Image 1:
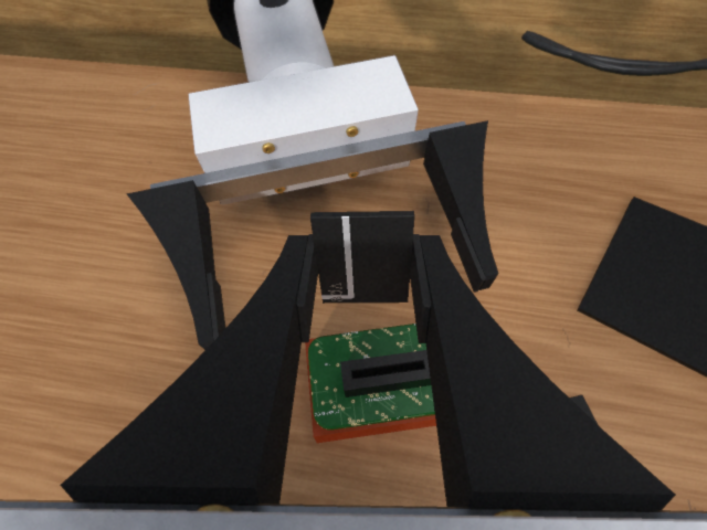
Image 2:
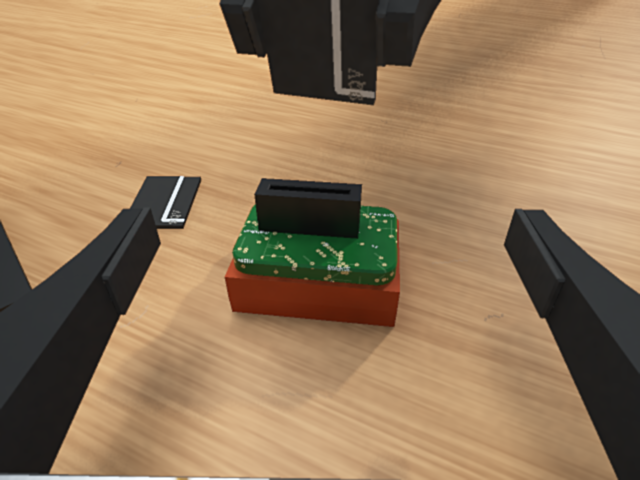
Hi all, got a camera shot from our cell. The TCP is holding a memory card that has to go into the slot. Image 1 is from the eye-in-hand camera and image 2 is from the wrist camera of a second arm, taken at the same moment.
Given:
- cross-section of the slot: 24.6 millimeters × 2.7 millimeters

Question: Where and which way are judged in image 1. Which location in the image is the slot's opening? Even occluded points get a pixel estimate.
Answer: [388, 369]
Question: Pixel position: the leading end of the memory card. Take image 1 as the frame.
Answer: [365, 300]
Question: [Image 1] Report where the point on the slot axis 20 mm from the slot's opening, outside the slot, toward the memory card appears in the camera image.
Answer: [391, 354]
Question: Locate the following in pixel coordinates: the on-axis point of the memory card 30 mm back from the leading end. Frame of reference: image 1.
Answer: [362, 220]
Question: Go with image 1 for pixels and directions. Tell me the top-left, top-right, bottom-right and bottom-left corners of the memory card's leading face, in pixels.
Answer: [323, 298], [407, 297], [407, 303], [322, 303]
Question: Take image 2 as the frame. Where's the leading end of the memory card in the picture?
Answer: [323, 97]
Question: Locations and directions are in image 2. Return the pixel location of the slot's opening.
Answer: [309, 189]
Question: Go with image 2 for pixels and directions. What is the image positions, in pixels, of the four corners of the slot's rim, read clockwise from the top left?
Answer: [270, 184], [350, 189], [349, 194], [268, 188]
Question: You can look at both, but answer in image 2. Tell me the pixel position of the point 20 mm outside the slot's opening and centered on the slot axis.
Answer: [307, 126]
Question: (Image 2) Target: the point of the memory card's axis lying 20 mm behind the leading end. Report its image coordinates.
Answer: [318, 10]
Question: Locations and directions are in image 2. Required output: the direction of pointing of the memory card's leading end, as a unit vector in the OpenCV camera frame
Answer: [0.06, 0.58, 0.81]
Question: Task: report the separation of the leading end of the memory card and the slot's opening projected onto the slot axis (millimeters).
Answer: 33.1 mm
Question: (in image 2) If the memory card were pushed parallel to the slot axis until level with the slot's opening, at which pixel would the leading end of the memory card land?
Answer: [323, 214]
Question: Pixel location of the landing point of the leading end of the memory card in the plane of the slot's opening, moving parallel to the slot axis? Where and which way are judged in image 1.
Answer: [364, 335]
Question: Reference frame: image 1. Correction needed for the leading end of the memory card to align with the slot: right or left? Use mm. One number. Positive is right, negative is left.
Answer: 9.1
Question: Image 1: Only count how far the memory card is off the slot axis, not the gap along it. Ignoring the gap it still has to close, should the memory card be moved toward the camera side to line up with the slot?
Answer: Yes
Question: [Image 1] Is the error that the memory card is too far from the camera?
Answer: Yes
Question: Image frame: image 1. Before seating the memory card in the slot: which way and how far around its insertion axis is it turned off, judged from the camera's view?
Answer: clockwise 8°
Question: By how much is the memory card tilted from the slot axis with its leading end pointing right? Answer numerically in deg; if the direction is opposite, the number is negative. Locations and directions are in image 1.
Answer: 3
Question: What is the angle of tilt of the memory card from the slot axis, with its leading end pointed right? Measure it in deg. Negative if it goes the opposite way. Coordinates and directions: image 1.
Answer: 3
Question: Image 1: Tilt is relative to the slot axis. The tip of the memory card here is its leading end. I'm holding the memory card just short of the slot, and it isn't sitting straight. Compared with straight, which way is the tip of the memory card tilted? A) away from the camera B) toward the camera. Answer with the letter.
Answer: B
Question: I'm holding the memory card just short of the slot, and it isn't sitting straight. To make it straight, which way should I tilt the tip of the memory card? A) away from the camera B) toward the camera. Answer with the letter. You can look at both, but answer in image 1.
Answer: A
